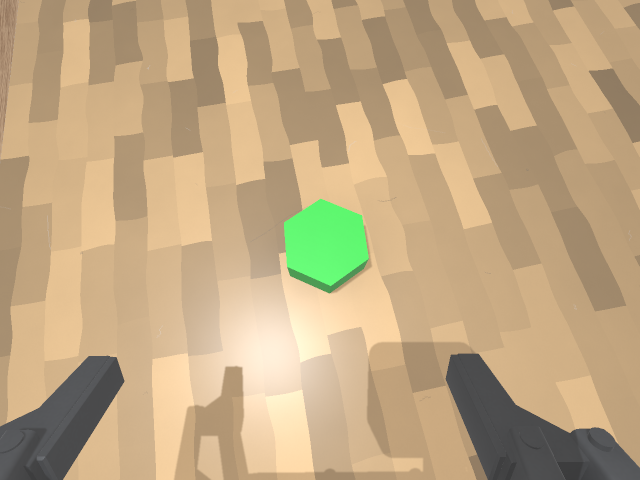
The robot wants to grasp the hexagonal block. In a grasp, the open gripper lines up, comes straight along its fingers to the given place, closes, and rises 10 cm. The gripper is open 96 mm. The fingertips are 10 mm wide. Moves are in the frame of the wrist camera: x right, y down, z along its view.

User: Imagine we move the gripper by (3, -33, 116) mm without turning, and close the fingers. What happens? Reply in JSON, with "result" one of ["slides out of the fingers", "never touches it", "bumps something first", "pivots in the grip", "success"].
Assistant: {"result": "success"}
